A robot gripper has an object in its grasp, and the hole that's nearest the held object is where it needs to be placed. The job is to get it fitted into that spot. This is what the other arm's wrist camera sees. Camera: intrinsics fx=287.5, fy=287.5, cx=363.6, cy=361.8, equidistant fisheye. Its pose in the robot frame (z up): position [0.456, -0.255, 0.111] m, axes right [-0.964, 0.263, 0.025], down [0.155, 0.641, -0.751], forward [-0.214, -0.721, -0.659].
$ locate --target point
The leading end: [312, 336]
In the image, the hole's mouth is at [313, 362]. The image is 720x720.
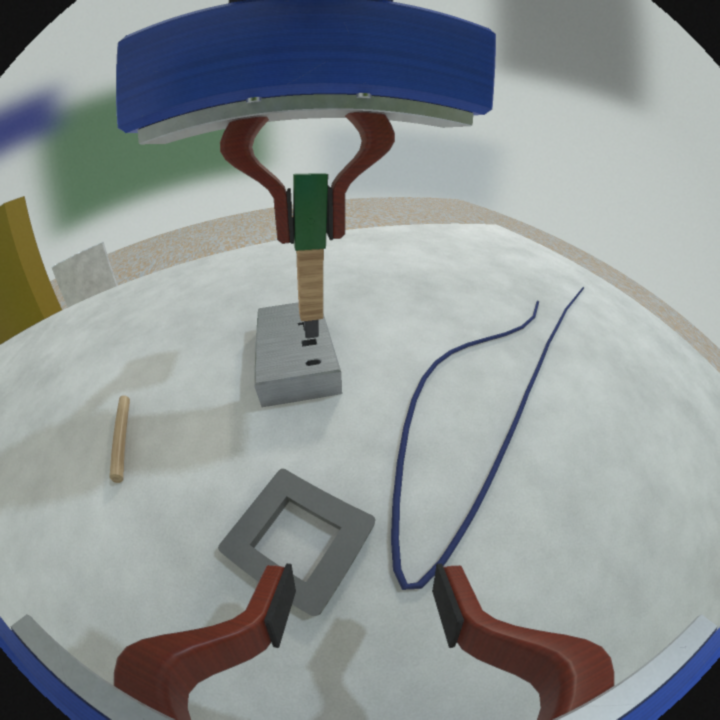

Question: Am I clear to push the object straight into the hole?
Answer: Not yet. Tilt the object's tail end 2.8° to the left, pivoting on its leading end. Move the object 0.8 mm to the left and 0.9 mm nearer to the camera. Then slide it straight in.

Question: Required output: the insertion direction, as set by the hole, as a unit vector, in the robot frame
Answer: [0.00, 0.00, -1.00]

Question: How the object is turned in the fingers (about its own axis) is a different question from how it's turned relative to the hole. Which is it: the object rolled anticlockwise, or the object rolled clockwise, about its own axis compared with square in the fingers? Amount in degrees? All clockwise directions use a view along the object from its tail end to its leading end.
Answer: anticlockwise, 4.4°

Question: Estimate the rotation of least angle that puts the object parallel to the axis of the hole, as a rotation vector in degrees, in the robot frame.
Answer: [0, 3, 0]
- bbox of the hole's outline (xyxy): [305, 358, 320, 365]
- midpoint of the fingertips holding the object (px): [311, 238]
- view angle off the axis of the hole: 49.3°
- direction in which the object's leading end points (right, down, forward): [-0.07, 0.76, 0.65]
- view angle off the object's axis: 54.6°
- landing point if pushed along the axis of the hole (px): [314, 360]
